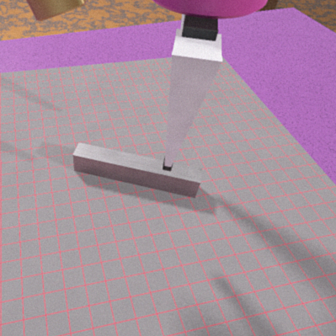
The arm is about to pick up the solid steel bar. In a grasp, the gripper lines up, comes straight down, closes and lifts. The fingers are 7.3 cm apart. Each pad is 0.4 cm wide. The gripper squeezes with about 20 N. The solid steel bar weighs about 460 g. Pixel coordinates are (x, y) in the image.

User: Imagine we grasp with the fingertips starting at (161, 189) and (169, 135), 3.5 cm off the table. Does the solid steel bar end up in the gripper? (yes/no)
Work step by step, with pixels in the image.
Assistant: Way in: clear.
Between the pads: nothing. They close 1.1 cm short of it.
Answer: no
